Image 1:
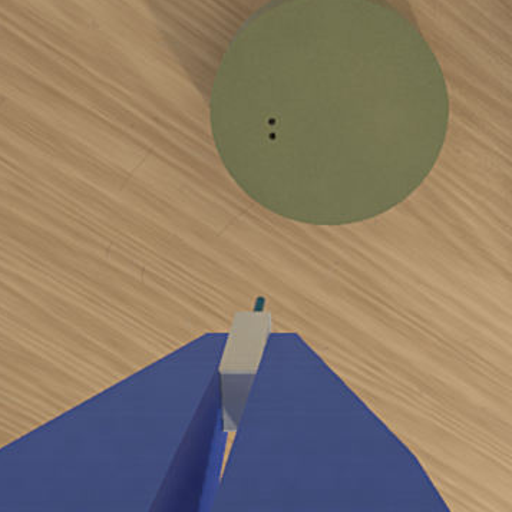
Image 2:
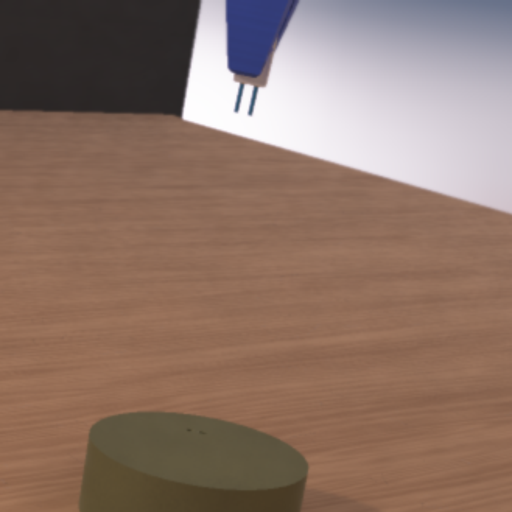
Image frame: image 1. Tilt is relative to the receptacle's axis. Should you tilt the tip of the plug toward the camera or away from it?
toward

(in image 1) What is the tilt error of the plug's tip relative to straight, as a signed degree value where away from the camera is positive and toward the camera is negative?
+2°

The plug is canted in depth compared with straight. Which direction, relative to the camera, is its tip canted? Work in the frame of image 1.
Away from the camera

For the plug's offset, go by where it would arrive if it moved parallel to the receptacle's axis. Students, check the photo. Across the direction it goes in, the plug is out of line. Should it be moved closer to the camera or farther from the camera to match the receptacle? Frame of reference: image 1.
Closer

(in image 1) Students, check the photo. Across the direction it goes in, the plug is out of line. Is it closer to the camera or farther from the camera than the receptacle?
Farther

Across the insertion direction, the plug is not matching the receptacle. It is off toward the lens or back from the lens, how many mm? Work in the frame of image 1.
Back from the lens, 1 mm.

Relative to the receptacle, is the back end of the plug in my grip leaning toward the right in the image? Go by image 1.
No

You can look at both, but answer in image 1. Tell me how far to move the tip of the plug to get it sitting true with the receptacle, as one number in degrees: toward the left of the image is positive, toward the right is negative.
3°

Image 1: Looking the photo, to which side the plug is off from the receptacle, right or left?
Right

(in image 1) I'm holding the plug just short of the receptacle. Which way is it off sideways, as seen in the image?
Right.
